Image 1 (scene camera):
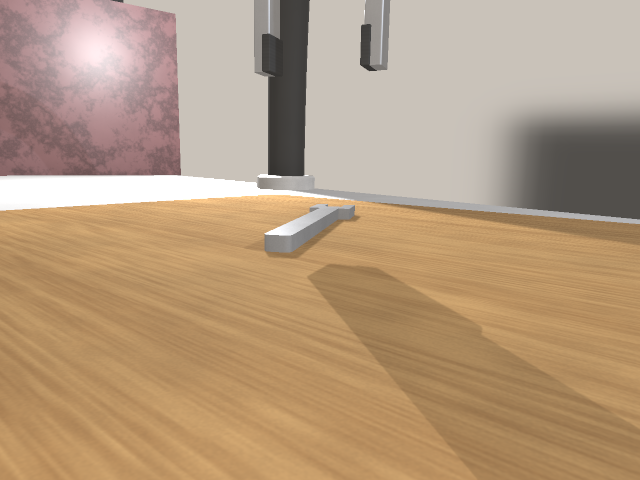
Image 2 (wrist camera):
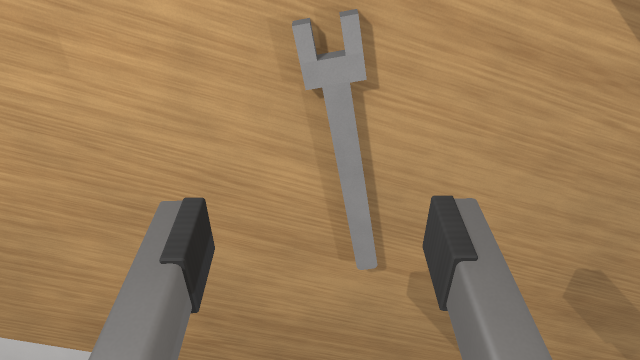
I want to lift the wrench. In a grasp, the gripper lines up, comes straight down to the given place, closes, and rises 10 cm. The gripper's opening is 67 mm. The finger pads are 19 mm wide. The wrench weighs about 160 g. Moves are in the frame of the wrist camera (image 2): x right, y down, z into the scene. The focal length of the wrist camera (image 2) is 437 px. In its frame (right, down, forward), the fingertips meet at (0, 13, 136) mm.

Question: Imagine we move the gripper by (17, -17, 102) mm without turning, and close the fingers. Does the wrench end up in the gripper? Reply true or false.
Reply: false

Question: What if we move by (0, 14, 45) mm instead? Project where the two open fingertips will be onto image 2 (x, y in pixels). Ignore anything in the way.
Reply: (237, 247) and (399, 246)

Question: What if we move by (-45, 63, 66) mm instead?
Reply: (148, 346) and (293, 344)

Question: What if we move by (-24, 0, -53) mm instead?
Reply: (12, 252) and (367, 249)

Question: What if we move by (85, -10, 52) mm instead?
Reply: (438, 188) and (593, 186)
